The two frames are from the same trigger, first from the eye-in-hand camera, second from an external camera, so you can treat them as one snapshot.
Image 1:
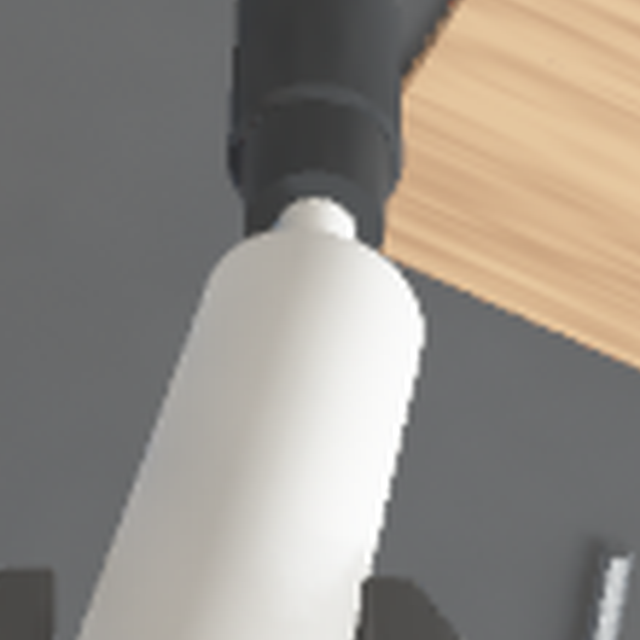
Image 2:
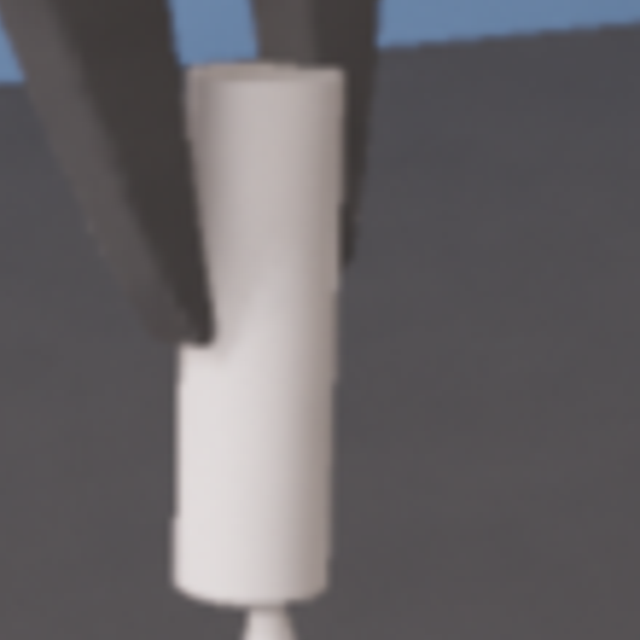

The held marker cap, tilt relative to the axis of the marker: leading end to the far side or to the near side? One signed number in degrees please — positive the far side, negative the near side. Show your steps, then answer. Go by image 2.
If it were straight, the held marker cap would be seen about 68° from end-on
It's seen about 75° from end-on
Its back end leans 75 - 68 = 7° to the far side, so its leading end points to the near side
Answer: -7
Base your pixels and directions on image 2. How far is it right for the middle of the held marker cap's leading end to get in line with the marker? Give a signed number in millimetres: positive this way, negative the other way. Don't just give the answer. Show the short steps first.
Leading end at [251, 585], marker at [267, 608]
Gap along the axis ≈ 2.2 mm
Pushed straight on, it lands at [253, 605]
Its miss has a component of 13.2 px left
Scale that way ≈ 9.85 px/mm
Offset = 13.2 / 9.85 = 1.3 mm
Answer: +1.3
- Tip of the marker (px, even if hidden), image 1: [314, 280]
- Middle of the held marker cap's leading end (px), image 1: [312, 320]
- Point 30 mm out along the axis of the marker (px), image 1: [310, 569]
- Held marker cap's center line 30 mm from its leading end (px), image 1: [227, 604]
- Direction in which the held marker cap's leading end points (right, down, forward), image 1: [0.23, -0.43, 0.87]
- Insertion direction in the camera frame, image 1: [0.07, -0.46, 0.89]
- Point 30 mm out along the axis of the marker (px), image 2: [242, 327]
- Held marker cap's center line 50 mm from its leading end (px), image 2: [265, 92]
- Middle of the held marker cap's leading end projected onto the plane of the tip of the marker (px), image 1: [312, 301]
